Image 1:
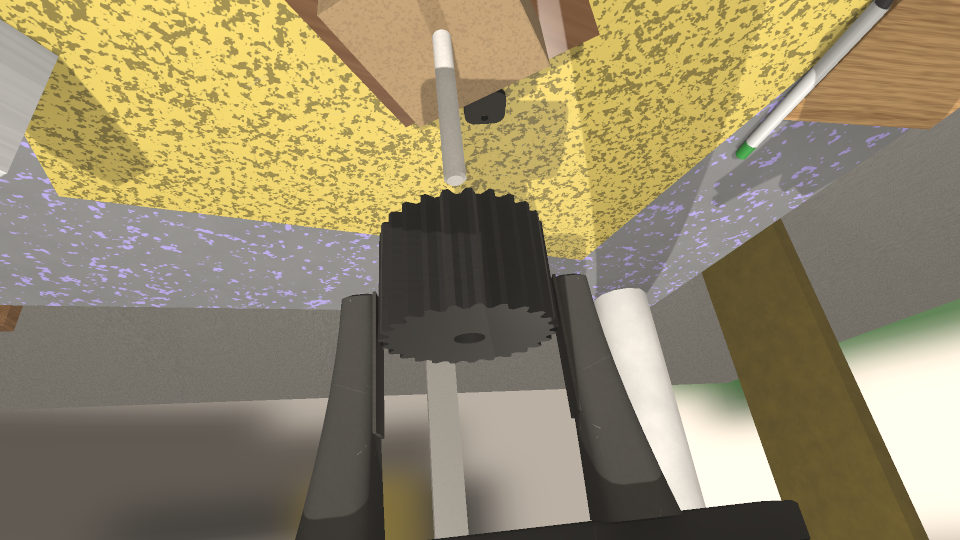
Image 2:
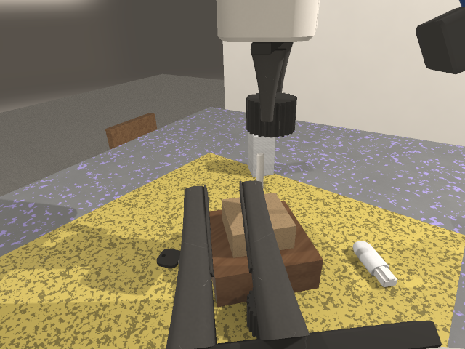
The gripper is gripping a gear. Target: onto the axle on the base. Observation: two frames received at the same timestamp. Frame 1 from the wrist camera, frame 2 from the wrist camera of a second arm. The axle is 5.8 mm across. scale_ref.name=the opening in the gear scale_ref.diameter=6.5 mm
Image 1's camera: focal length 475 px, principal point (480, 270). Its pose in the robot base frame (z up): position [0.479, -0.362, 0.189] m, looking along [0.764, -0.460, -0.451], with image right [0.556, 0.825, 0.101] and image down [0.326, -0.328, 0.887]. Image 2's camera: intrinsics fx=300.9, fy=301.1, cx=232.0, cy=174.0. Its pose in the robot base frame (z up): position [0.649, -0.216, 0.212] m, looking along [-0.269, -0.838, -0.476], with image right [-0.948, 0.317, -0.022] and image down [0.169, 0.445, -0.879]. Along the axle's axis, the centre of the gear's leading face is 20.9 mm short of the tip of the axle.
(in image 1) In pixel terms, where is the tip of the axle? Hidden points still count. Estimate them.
(455, 180)
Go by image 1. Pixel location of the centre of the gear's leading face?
(461, 236)
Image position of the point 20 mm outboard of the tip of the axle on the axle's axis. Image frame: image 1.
(461, 248)
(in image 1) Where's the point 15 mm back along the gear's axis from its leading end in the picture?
(466, 297)
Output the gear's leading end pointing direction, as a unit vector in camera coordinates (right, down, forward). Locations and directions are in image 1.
[-0.08, -0.89, 0.44]
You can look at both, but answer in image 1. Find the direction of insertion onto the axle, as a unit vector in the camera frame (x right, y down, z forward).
[-0.10, -0.89, 0.45]
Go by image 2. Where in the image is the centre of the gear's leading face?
(270, 129)
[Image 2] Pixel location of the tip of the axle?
(260, 153)
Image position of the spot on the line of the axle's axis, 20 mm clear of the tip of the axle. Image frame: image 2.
(261, 129)
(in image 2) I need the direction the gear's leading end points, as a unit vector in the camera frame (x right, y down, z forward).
[0.03, 0.89, 0.46]
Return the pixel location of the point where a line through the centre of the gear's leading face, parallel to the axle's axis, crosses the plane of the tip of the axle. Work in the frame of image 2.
(269, 154)
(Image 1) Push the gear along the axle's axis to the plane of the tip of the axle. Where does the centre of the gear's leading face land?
(454, 162)
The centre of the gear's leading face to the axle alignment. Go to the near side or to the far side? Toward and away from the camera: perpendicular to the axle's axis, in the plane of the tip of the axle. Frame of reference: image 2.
Far side
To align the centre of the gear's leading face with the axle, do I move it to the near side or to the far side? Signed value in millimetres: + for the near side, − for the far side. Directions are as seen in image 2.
-1.2
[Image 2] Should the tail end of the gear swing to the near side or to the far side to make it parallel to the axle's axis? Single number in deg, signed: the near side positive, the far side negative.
1
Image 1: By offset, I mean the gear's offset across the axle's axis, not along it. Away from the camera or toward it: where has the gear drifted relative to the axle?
Toward it
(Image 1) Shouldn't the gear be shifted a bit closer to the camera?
No
